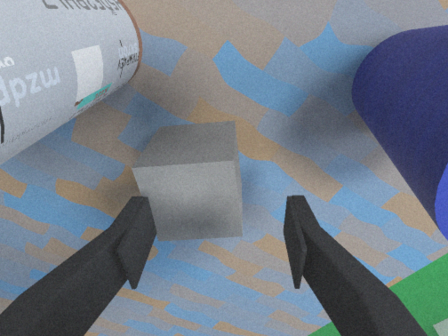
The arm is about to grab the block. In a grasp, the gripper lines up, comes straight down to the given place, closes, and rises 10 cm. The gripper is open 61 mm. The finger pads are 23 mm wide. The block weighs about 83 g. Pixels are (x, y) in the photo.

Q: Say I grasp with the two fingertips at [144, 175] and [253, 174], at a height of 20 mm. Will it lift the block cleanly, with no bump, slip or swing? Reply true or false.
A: true
